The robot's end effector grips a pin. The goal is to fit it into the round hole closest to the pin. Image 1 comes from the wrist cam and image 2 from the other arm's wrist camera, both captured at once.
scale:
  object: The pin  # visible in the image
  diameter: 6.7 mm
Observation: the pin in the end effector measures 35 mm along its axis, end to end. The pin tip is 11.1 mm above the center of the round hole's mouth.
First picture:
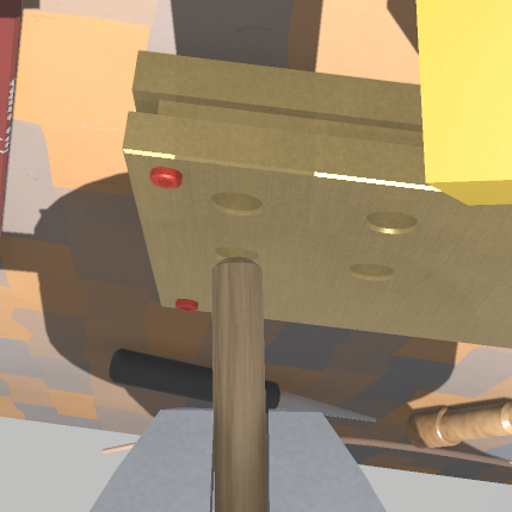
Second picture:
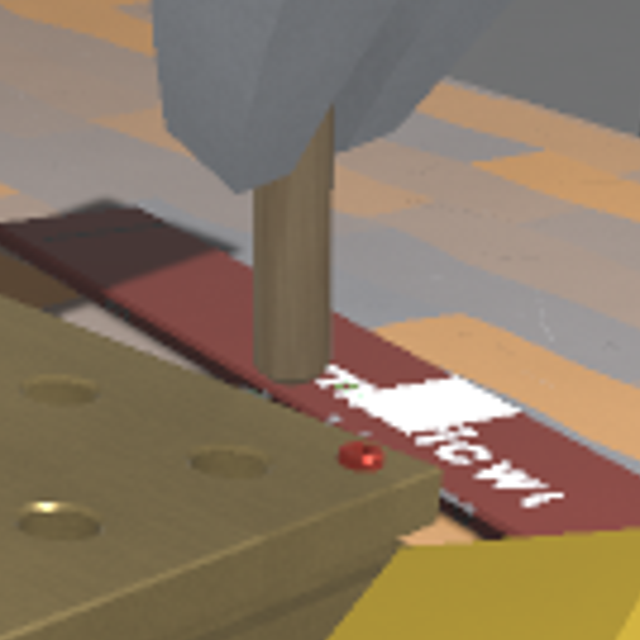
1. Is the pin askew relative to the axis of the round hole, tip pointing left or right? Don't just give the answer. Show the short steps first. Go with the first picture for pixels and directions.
Tip at (236, 262)
30 mm back along its center line: (240, 488)
If it were straight, that would be at (207, 486)
The difference has a component of 33.3 px right
At about 7.95 px/mm, that's 33.3 / 7.95 = 4.2 mm
Its rear end leans asin(4.2 / 30) = 8° that way, so its tip points left
Final answer: left
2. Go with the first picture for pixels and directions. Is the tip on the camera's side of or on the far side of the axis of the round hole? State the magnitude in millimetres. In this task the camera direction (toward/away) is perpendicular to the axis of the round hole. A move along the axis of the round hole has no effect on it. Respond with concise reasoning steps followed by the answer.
The first picture: tip at (236, 262), round hole at (236, 204)
The second picture: tip at (292, 374), round hole at (229, 460)
Let g be the gap along the axis, d the offset away from the first picture's camera, and s the offset to the right in the first picture
s ≈ 1.0 mm
In the first picture it looks 7.5 mm out along the axis: 0.93 g + 0.37 d = 7.5
In the second picture it looks 4.7 mm across the axis (right is positive): -0.74 d - 0.67 s = 4.7
Solving: g = 11.0 mm, d = -7.3 mm
Final answer: 7.3 mm to the camera's side
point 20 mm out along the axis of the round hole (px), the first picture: (218, 339)
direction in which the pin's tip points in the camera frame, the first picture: [-0.03, -0.97, 0.23]
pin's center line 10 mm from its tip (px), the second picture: (292, 270)
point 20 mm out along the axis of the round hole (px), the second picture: (249, 253)
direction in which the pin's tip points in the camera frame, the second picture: [0.04, 0.84, 0.54]
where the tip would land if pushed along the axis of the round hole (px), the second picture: (279, 489)
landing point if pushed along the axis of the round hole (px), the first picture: (246, 185)
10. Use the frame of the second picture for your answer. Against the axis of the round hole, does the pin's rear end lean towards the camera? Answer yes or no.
yes
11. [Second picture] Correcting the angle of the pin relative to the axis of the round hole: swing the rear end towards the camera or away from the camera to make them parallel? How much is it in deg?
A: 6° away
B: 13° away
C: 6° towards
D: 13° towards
A
